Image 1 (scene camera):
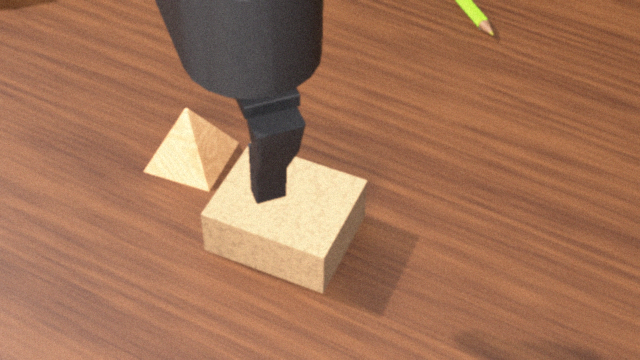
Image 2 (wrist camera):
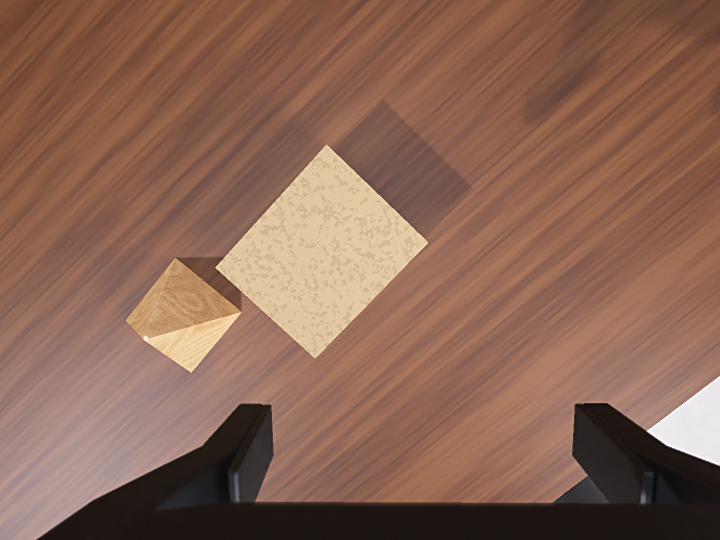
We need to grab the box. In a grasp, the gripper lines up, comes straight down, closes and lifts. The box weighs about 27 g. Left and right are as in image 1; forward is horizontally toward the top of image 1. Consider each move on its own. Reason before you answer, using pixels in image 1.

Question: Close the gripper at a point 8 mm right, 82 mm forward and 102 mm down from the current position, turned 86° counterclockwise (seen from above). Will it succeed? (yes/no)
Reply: Open fingertips: (211, 168) and (329, 143)
Their height above the table: 15 mm
Way in: clear.
The fingers overlap it by 14 mm from their tips.
They meet a corner or a slope.
That's too steep for friction to hold.
Answer: no

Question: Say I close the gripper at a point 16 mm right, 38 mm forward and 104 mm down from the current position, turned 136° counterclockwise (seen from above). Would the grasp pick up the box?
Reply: Open fingertips: (257, 267) and (311, 177)
Their height above the table: 12 mm
Way in: clear.
The fingers overlap it by 16 mm from their tips.
Width at the pads: 55 mm
Once gripped, the pads press on it head-on.
Weight: about 27 g
Center of mass: (285, 215), 1 mm horizontally from the middle of where it's gripped
The pads can hold that.
Answer: Yes.
